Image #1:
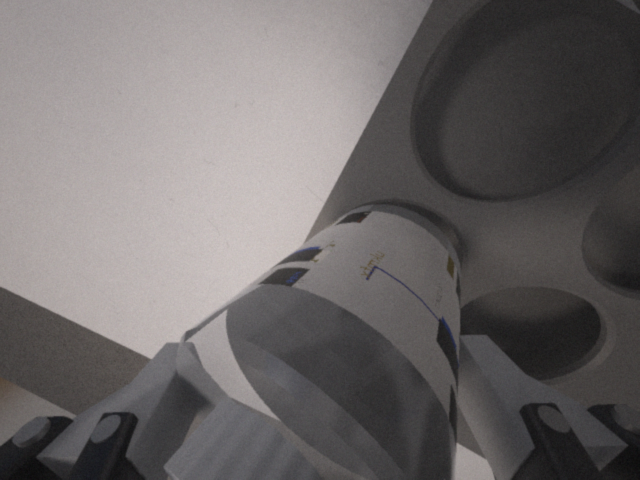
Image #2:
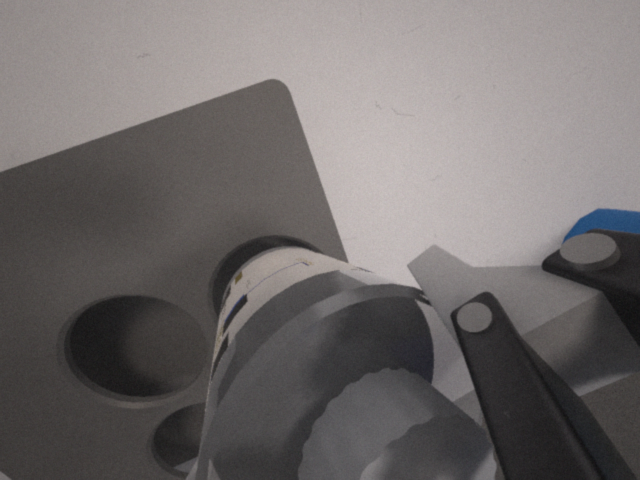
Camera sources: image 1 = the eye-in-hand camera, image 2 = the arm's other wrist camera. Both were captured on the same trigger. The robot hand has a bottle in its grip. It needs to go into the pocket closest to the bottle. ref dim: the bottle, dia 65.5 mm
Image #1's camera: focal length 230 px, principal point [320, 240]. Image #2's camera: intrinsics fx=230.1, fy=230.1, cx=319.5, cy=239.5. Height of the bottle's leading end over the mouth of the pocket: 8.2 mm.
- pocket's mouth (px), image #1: [388, 266]
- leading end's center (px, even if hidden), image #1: [383, 267]
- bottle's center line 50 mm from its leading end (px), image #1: [340, 342]
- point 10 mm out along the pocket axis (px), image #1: [388, 277]
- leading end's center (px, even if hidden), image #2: [286, 306]
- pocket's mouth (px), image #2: [277, 298]
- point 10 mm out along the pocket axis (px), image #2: [276, 307]
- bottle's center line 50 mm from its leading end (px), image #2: [318, 355]
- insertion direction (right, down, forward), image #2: [-0.17, -0.27, 0.95]
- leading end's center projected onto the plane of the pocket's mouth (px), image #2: [286, 298]
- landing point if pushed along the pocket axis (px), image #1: [383, 259]
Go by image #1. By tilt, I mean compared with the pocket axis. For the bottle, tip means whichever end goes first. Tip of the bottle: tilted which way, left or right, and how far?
15.1° to the right
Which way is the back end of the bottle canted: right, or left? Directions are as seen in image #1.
It's canted left.
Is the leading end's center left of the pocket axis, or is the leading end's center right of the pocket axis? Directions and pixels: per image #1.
left
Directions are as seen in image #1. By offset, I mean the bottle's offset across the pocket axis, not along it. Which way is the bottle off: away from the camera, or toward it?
toward
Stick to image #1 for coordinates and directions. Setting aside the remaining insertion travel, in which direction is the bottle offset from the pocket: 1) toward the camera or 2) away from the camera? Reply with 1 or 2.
1
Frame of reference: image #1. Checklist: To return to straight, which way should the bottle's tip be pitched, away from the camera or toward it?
The tip should be pitched 2.4° toward the camera.
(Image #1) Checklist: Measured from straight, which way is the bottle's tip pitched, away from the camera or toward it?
The tip is pitched 2.4° away from the camera.
